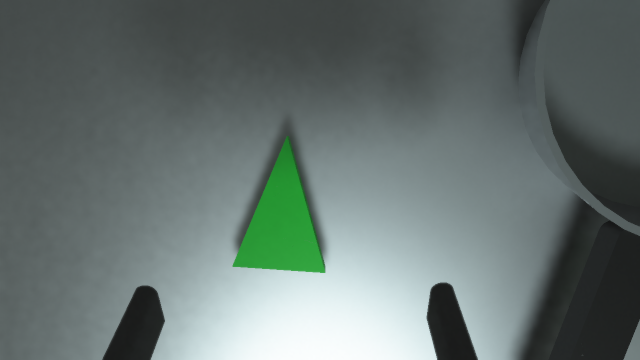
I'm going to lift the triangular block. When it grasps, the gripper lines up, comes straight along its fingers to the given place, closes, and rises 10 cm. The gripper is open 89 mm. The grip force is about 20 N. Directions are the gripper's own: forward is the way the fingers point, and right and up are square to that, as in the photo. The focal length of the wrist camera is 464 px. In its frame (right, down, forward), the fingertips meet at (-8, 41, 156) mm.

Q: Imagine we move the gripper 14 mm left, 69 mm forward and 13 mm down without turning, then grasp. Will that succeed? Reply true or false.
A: true

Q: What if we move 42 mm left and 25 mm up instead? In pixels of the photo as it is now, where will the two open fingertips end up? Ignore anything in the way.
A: (11, 246) and (298, 243)

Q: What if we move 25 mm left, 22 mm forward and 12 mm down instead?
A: (121, 286) and (349, 284)

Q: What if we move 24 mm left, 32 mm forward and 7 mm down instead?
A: (129, 258) and (349, 255)
